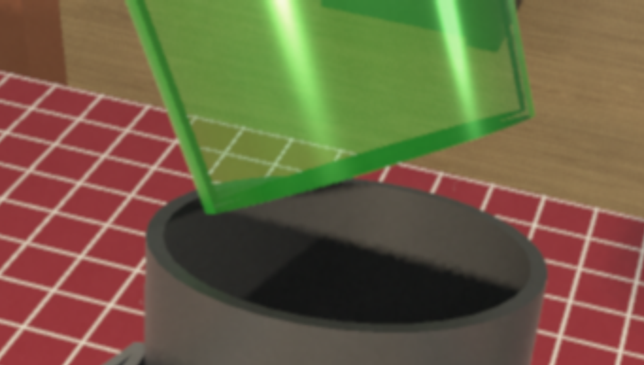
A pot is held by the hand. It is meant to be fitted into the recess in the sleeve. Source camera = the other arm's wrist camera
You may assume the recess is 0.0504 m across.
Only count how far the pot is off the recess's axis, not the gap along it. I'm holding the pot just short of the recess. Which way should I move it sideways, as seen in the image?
Left.

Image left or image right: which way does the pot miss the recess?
Image right

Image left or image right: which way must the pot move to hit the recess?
Image left

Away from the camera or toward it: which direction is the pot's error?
Away from the camera.

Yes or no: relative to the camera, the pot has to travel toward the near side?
Yes

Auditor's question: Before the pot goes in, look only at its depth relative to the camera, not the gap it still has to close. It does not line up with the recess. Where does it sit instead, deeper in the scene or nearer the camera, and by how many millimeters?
Deeper in the scene, 2 mm

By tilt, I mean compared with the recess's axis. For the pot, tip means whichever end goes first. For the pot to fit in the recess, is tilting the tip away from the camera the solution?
Yes

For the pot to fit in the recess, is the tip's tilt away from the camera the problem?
No

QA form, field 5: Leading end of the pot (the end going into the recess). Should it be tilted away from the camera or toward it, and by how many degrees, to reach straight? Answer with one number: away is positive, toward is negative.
15.4°

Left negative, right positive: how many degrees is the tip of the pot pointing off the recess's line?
22.4°
